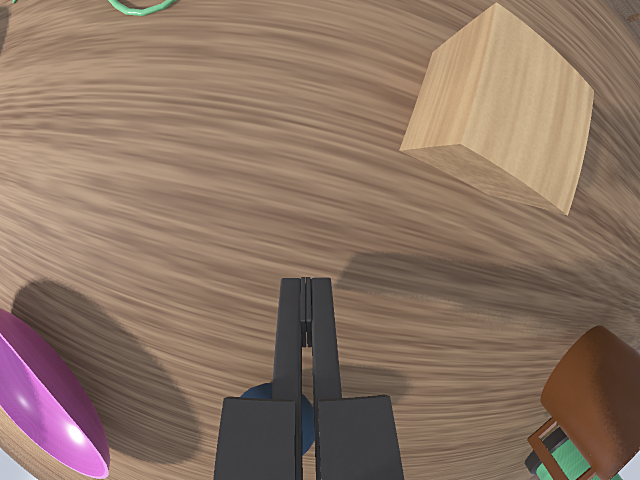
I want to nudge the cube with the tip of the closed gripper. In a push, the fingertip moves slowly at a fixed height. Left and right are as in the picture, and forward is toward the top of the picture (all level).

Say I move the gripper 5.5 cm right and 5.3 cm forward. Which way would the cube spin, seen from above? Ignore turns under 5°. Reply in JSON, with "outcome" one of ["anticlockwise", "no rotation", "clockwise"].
{"outcome": "no rotation"}
